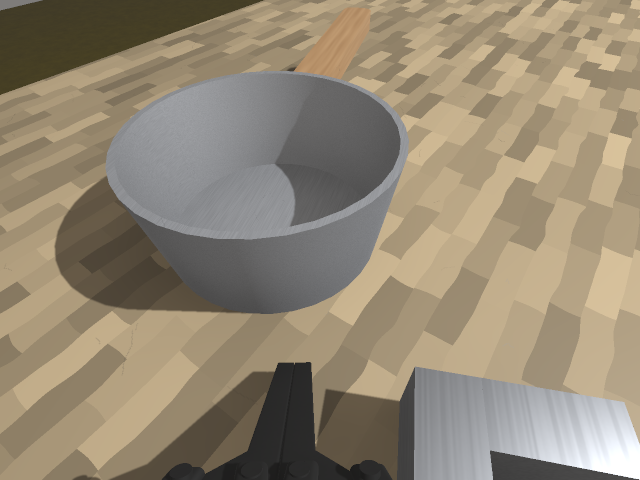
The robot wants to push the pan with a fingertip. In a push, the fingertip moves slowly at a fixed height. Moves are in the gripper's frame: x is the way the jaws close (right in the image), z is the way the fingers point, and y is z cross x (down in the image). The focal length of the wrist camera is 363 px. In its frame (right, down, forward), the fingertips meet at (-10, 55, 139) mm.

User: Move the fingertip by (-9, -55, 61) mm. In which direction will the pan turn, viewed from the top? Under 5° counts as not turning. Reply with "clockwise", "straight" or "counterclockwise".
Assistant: straight

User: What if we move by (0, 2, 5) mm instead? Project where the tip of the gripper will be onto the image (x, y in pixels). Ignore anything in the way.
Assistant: (295, 381)

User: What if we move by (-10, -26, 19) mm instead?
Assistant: (272, 305)

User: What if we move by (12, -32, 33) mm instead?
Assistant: (324, 283)

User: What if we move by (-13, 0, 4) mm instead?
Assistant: (262, 380)
